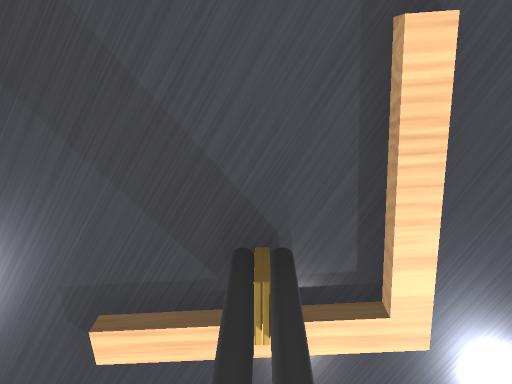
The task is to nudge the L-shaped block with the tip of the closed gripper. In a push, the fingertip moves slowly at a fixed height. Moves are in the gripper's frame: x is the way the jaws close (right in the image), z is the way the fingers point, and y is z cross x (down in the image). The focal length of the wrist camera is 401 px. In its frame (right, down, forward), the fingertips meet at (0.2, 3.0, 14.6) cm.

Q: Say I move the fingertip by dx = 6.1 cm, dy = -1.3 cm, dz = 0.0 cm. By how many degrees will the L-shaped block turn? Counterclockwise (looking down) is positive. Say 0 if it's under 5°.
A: 0

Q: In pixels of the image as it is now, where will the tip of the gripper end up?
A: (436, 242)
